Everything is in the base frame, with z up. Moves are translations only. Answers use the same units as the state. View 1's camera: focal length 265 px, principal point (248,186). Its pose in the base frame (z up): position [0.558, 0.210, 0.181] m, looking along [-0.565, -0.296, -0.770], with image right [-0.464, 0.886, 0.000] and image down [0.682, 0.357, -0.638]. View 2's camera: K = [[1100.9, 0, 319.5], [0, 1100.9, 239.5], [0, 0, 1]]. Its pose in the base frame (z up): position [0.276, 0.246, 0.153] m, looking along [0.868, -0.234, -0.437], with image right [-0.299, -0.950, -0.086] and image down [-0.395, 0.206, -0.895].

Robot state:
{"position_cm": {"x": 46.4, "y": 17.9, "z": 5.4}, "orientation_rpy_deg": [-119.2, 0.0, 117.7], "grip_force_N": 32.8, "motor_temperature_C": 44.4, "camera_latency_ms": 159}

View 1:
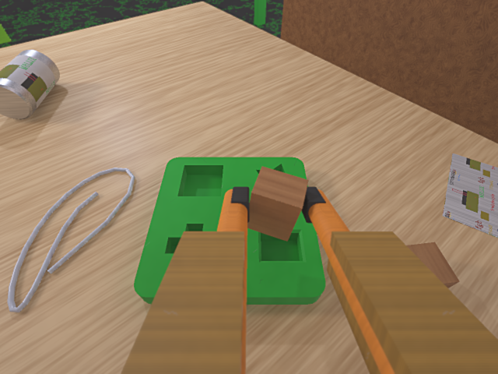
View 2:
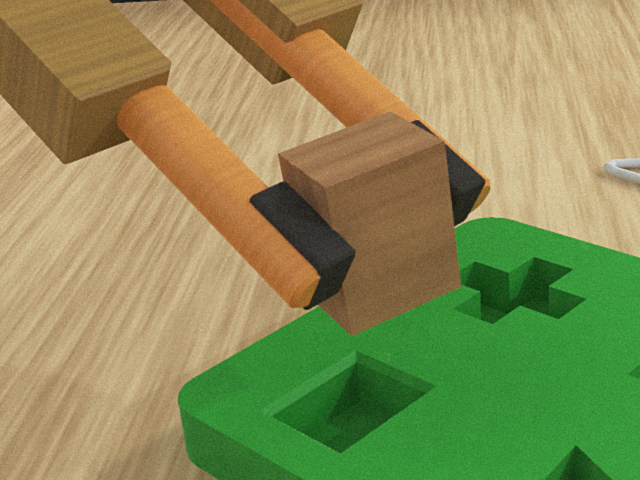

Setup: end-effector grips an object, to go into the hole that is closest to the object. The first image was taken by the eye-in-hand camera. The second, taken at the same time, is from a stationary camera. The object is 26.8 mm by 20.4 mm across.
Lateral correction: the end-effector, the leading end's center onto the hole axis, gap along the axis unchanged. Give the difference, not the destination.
{"x": 0.0, "y": 1.0, "z": 0.0}
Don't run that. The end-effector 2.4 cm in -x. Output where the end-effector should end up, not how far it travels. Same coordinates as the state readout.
{"x": 44.0, "y": 17.9, "z": 5.4}
